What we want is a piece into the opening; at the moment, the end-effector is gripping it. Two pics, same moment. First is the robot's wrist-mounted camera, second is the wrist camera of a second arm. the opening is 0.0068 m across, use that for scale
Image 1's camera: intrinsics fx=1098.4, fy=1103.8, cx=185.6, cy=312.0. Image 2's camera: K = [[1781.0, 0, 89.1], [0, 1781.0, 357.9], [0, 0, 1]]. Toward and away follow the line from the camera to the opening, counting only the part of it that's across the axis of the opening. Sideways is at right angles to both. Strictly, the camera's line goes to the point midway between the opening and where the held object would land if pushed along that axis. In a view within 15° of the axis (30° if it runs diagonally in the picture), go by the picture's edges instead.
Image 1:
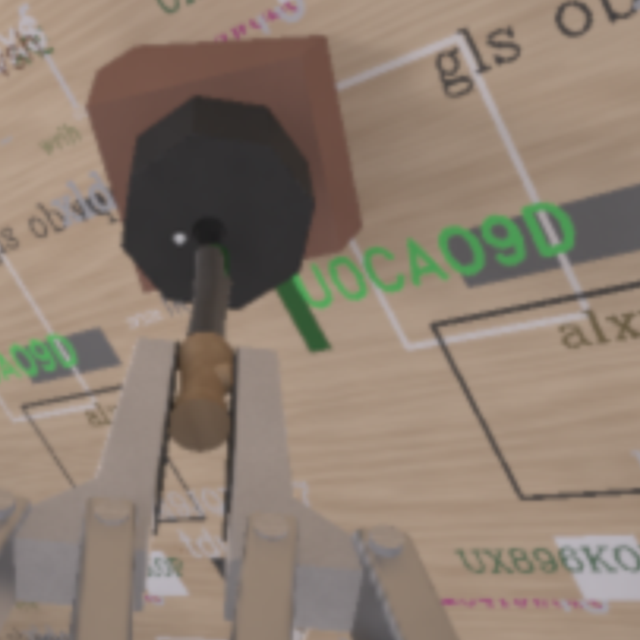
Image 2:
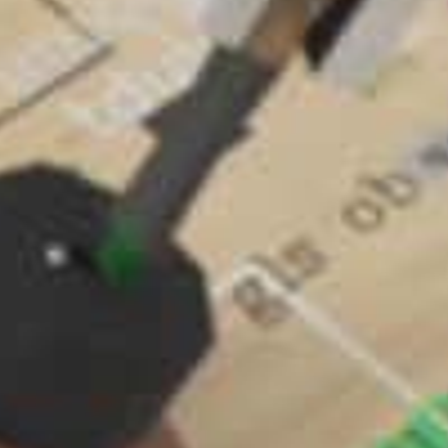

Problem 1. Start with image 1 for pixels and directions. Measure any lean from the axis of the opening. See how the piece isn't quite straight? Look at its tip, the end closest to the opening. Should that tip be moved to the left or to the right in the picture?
Left

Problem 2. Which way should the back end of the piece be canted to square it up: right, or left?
It should be canted right.

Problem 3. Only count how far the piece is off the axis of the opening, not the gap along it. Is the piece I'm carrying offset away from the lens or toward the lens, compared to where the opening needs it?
It's offset away from the lens.

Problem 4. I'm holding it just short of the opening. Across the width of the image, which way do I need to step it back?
To the left.

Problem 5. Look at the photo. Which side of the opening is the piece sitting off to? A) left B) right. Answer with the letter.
B
